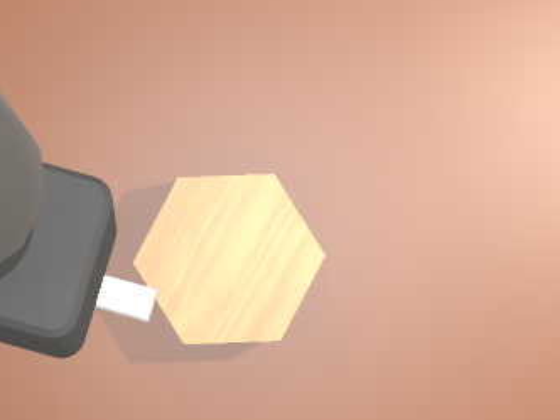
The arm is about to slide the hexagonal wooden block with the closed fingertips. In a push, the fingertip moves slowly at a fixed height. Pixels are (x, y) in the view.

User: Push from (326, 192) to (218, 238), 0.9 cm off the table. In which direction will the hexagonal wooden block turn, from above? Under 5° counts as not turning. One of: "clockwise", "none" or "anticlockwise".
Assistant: anticlockwise
